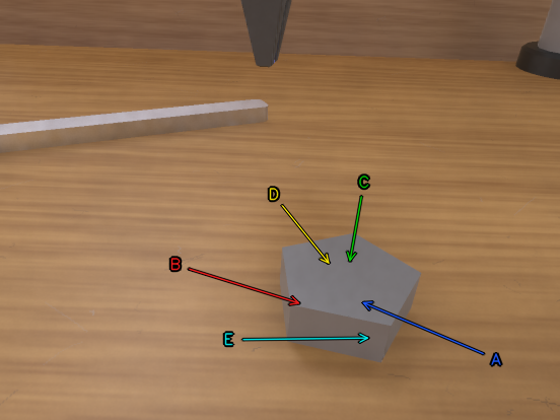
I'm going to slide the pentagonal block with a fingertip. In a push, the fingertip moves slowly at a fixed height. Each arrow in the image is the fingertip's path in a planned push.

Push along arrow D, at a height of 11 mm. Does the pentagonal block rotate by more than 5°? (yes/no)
no
